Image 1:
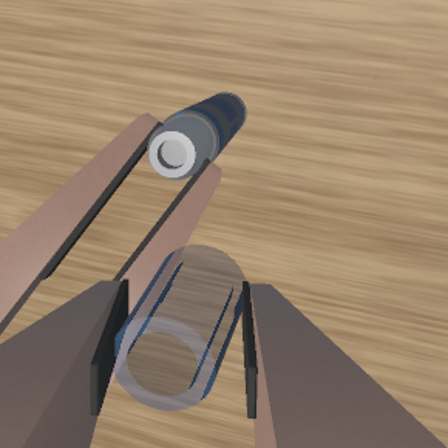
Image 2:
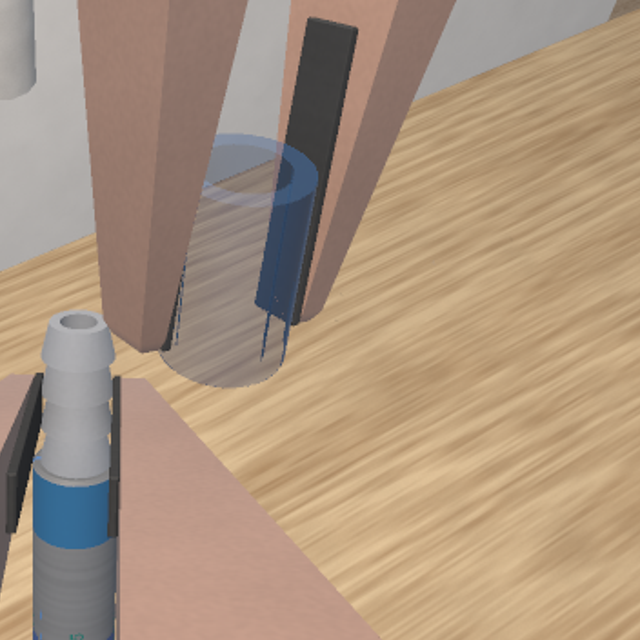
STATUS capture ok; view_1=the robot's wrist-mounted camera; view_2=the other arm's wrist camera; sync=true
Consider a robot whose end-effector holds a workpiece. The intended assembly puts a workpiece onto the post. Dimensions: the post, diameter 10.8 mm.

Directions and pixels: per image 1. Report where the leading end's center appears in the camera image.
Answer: (202, 285)
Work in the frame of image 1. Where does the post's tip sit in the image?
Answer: (172, 154)
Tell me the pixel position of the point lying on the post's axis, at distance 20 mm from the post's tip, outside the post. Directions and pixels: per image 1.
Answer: (154, 168)
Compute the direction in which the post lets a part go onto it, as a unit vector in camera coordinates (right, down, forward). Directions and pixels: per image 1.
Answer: [0.08, -0.14, 0.99]
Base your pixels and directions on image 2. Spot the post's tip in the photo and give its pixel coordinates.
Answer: (78, 321)
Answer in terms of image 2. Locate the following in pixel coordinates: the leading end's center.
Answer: (219, 345)
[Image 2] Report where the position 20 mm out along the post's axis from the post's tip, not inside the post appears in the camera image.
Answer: (81, 187)
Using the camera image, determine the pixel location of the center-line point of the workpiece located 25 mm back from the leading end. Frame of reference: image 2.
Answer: (243, 176)
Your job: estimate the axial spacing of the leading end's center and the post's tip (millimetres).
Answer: 3.9 mm
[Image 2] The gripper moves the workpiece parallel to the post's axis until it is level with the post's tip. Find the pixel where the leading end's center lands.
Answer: (217, 373)
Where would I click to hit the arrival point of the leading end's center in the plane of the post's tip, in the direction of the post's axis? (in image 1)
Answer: (204, 280)
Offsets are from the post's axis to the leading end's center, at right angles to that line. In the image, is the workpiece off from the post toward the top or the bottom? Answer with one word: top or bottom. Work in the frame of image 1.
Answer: bottom
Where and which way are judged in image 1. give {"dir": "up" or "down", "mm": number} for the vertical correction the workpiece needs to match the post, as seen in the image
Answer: {"dir": "up", "mm": 23.1}
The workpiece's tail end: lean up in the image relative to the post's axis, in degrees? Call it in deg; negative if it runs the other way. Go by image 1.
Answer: -12
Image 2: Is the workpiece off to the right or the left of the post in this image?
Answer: The right
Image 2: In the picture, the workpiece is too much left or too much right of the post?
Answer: Too much right
